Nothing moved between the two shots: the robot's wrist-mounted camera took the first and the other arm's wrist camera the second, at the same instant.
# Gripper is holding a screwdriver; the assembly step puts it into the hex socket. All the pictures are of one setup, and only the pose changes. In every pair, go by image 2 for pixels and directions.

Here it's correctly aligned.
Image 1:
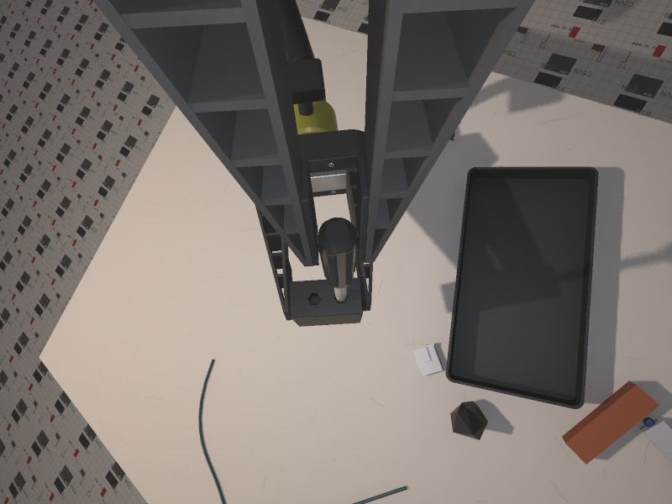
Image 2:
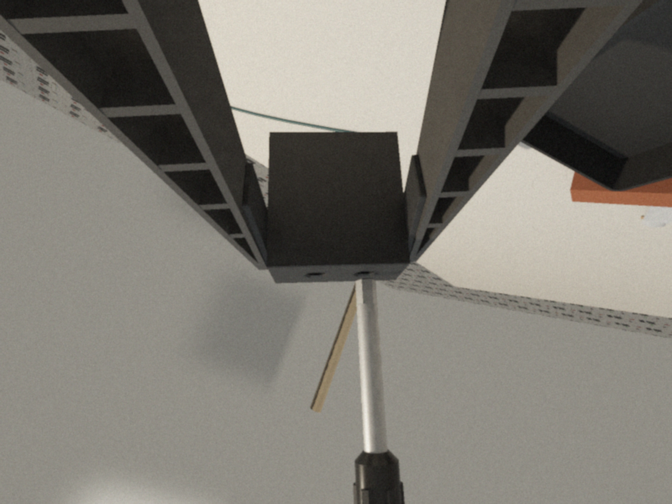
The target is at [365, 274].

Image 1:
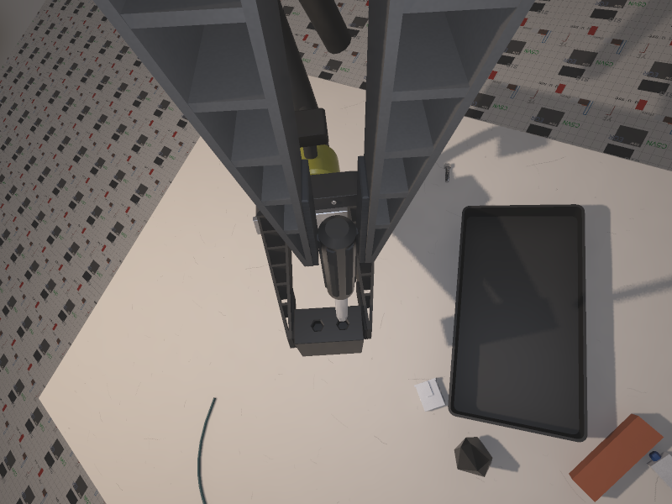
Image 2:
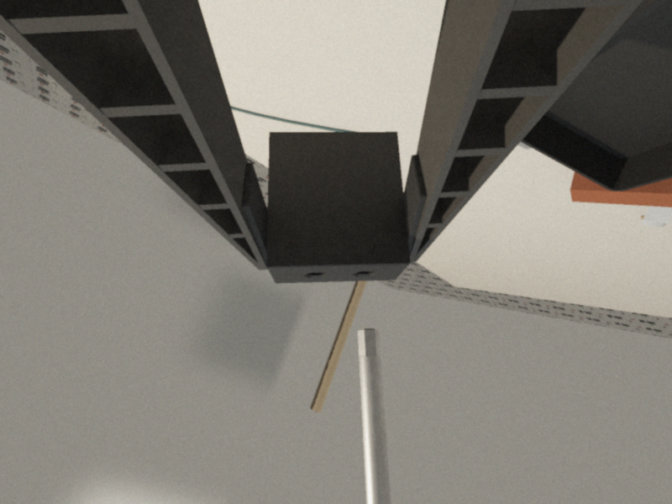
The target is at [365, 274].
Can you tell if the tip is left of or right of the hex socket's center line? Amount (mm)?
Left, 0.1 mm
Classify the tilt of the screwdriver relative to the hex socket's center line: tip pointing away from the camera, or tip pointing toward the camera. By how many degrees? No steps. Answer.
0°
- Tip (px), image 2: [368, 329]
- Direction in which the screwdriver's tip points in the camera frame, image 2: [-0.04, -0.95, 0.30]

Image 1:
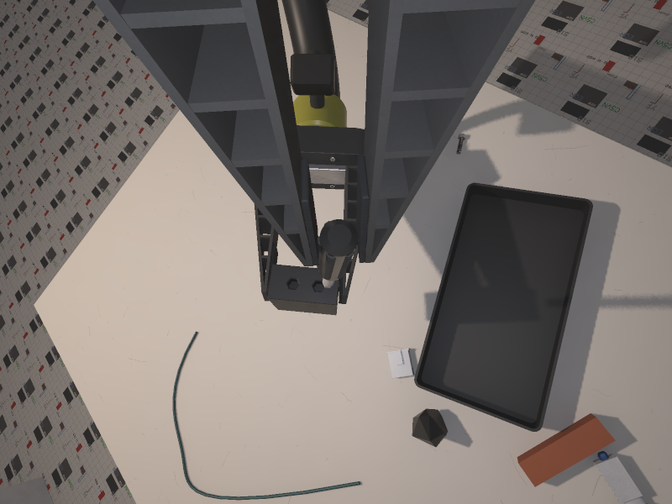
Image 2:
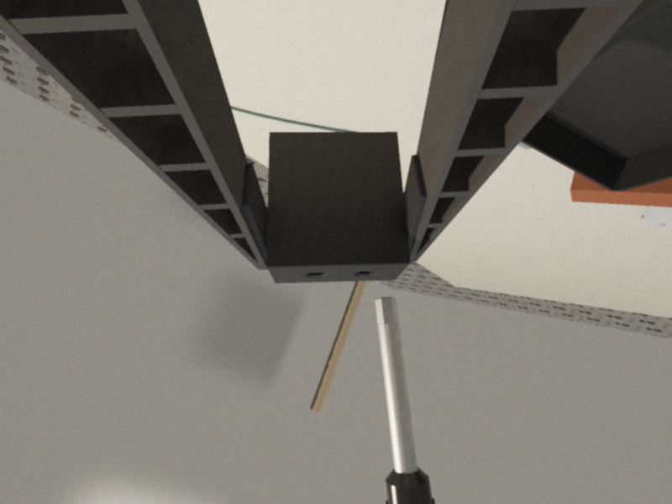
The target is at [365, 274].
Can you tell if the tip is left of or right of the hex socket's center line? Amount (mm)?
Right, 7.2 mm
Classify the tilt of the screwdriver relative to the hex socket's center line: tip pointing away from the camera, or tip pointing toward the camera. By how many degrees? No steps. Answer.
Toward, 5°
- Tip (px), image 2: [385, 297]
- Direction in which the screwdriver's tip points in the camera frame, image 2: [-0.10, -0.97, 0.22]

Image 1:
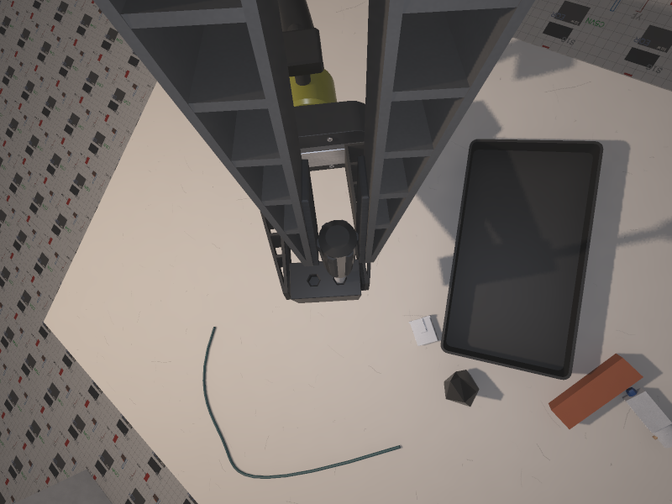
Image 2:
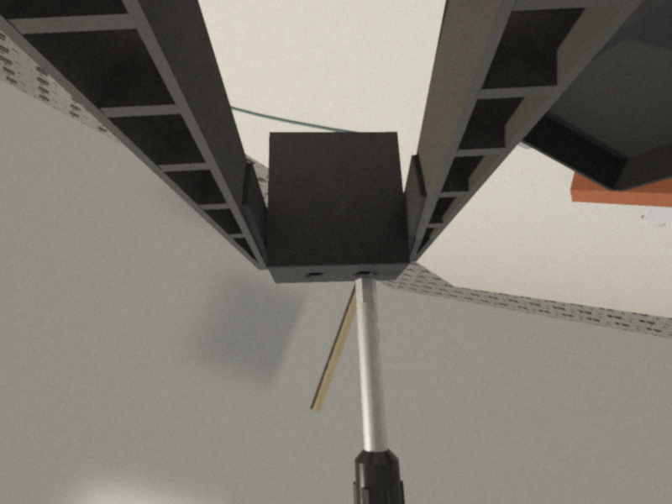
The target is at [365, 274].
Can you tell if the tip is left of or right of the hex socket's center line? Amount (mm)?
0.0 mm
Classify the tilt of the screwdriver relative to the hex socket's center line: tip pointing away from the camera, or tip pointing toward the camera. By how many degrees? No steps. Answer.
0°
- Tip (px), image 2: [365, 278]
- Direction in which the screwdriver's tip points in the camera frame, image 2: [-0.04, -0.95, 0.30]

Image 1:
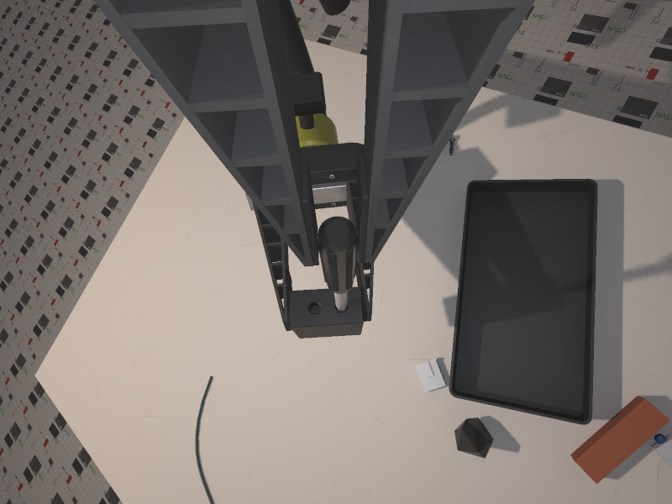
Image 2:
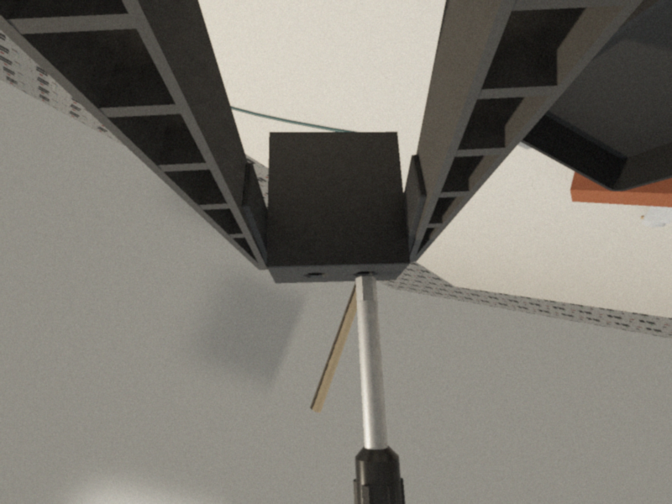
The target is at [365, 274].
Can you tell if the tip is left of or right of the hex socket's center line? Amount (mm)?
Right, 0.1 mm
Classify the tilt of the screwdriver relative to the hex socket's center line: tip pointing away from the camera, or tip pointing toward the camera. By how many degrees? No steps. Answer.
0°
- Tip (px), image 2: [365, 276]
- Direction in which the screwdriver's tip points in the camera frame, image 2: [-0.04, -0.95, 0.30]

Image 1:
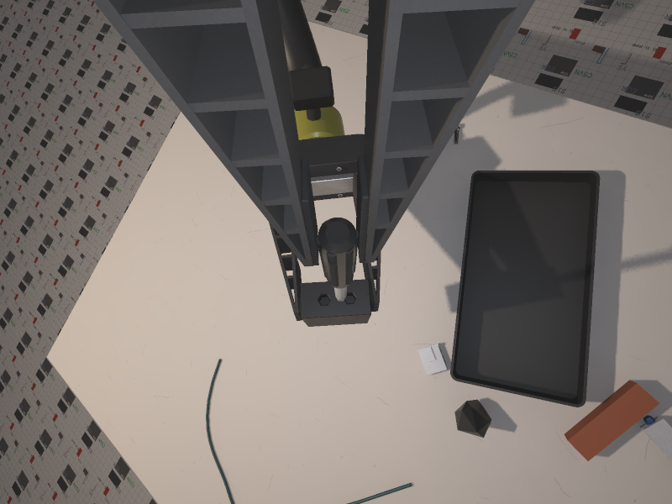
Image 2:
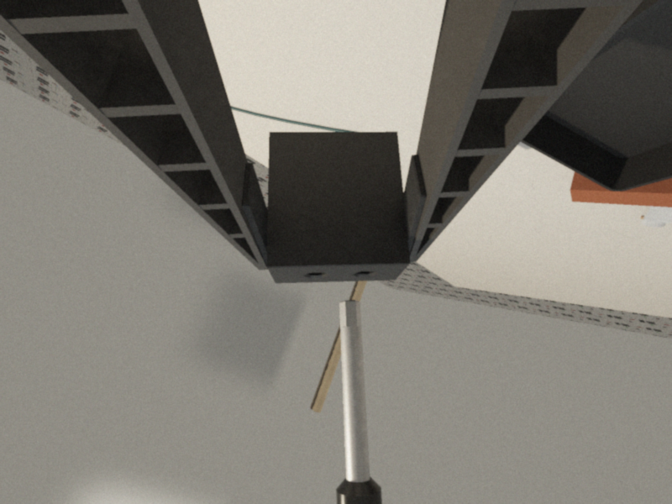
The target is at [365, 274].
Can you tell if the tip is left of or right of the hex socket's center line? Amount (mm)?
Left, 6.7 mm
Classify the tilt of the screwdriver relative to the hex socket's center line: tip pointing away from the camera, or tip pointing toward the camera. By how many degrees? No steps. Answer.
0°
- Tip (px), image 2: [349, 301]
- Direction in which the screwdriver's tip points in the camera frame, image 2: [-0.04, -0.95, 0.30]
